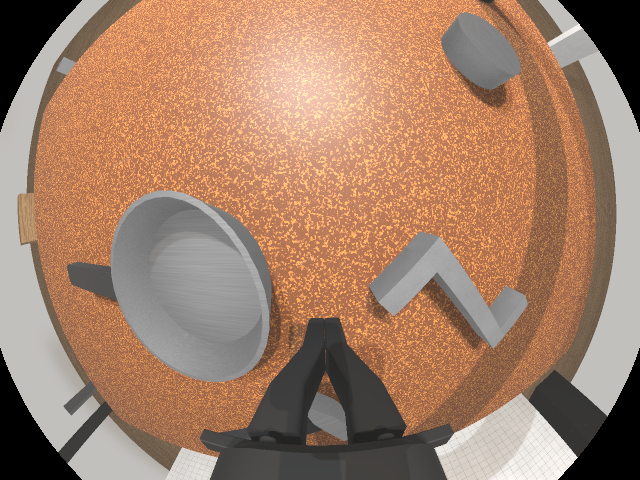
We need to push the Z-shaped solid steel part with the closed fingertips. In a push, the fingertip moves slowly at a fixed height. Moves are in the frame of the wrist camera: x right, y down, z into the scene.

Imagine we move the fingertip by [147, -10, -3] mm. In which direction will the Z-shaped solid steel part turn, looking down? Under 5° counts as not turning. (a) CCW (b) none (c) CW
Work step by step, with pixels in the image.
The push goes from [324, 331] to [498, 299].
In the image, it goes mostly right.
The center of mass is at [465, 298]. Projected to the push's height, it's at [461, 295].
The push's line passes below the center of mass.
Pushing right, below the center of mass, turns it counterclockwise.
Answer: a
